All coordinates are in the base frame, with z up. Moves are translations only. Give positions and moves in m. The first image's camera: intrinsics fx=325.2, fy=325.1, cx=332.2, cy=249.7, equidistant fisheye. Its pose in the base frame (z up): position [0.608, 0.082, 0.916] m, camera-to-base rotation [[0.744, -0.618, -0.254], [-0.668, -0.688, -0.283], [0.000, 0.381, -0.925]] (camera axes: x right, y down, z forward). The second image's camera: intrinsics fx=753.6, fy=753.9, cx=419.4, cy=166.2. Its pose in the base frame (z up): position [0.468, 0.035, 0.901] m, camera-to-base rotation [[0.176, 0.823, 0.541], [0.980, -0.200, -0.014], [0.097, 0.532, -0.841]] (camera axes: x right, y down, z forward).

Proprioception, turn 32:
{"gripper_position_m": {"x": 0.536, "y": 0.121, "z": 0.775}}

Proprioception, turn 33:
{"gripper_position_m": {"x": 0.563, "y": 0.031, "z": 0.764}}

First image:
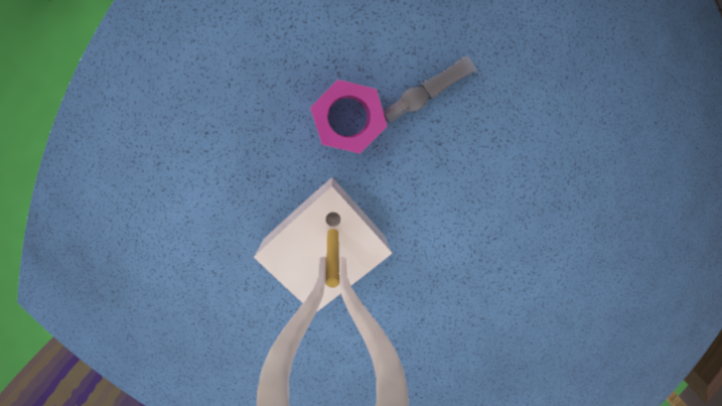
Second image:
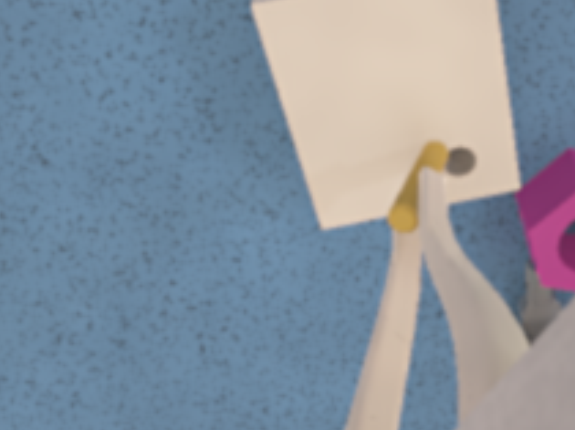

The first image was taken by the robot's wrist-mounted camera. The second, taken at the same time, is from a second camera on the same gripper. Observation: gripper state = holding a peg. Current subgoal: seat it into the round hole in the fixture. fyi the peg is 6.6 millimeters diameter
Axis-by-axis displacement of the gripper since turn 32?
{"x": 0.027, "y": -0.090, "z": -0.011}
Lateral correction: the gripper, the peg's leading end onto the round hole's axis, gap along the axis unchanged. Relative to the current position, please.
{"x": 0.005, "y": 0.005, "z": 0.000}
